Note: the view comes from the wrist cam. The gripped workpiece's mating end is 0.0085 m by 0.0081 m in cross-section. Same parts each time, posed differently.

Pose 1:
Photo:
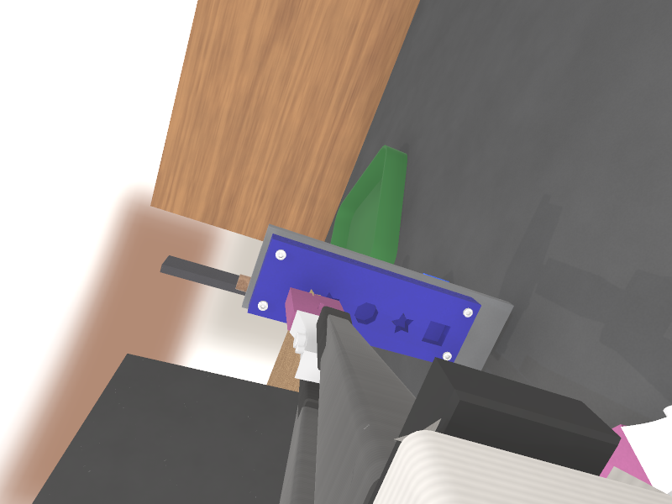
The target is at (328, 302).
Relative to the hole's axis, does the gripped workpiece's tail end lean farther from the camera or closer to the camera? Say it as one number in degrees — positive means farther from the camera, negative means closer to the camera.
-2
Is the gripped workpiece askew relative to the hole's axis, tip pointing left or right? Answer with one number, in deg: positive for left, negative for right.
1
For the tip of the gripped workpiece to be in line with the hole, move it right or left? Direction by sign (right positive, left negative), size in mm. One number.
7.2
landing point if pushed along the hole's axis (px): (311, 297)
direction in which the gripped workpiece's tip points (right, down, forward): [-0.16, -0.24, 0.96]

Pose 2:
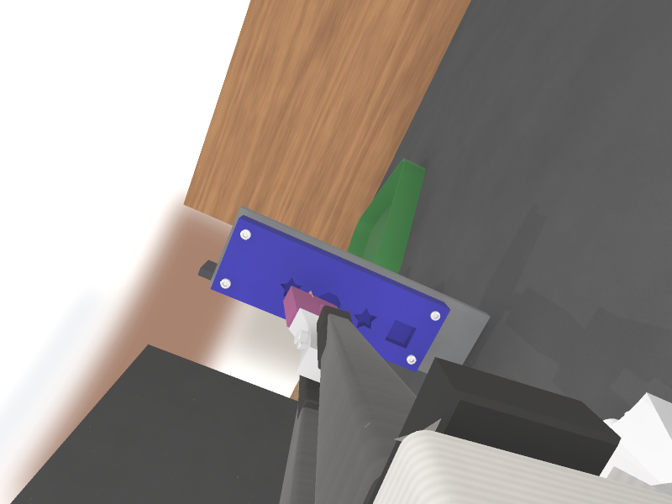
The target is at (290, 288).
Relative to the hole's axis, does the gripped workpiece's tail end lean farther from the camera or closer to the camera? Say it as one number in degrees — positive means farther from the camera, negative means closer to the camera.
-2
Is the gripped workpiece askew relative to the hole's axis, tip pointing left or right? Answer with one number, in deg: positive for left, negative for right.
9
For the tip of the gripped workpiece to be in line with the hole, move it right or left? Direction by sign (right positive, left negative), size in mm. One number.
-9.1
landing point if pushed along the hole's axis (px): (309, 296)
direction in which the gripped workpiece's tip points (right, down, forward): [-0.18, -0.23, 0.96]
